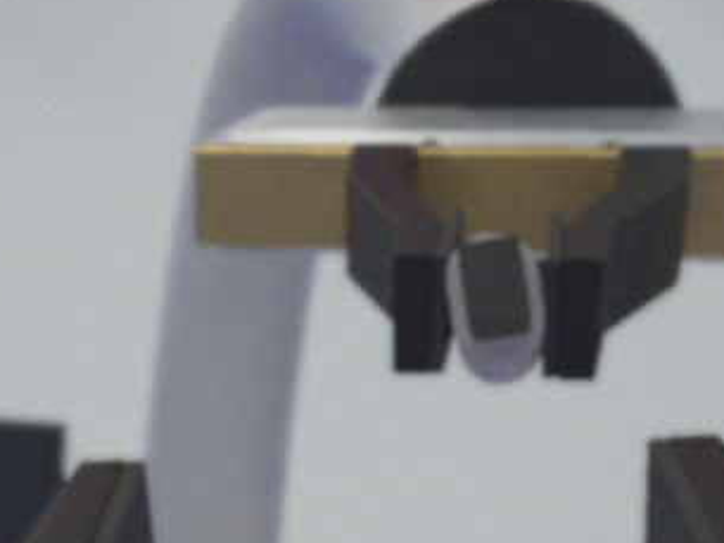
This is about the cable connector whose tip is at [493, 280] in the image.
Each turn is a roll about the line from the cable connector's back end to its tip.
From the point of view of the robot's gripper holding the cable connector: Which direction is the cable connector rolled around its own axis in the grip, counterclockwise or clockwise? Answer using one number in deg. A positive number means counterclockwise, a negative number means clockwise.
-11.6
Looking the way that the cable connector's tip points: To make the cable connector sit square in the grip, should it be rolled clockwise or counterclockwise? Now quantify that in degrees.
11.6° counterclockwise
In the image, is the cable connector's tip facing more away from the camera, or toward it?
toward
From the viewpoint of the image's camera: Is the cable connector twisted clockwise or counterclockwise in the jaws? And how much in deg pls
11.6° counterclockwise
